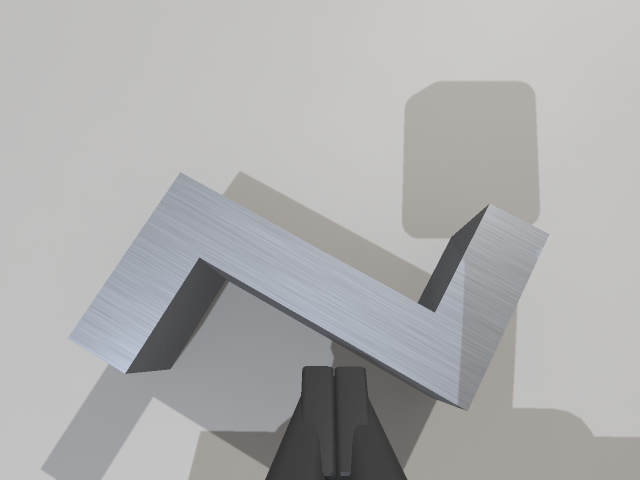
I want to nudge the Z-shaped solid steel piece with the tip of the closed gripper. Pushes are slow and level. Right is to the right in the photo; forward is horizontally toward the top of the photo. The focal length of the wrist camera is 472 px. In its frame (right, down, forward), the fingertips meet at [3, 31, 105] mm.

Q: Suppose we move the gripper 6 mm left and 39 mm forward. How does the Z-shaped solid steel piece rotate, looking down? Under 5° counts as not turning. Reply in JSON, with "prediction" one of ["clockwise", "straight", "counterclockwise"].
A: {"prediction": "counterclockwise"}

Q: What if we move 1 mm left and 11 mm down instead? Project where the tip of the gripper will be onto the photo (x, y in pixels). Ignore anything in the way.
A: [328, 375]

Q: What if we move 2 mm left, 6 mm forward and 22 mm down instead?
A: [324, 351]
